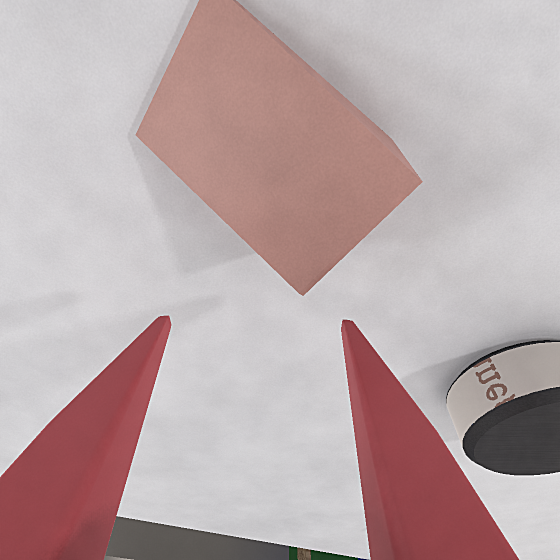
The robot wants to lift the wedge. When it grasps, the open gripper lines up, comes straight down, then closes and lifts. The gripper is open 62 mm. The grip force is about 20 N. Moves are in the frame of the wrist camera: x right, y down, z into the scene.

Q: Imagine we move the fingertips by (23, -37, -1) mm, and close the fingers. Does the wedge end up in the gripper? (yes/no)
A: no

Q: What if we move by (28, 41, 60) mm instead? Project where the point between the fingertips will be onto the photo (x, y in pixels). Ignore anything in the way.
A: (317, 387)

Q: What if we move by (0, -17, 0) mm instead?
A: (256, 275)

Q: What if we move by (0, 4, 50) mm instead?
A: (262, 317)

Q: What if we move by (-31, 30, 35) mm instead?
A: (192, 379)
